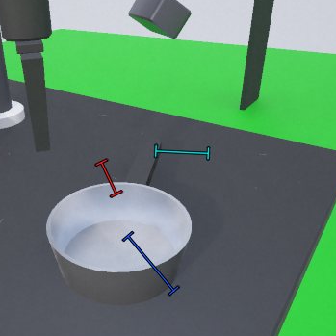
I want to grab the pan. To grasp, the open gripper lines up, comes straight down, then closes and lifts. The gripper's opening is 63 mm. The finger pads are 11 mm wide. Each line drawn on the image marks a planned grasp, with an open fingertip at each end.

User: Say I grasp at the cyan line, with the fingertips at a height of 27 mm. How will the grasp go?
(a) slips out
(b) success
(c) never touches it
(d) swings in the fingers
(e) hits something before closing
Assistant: e
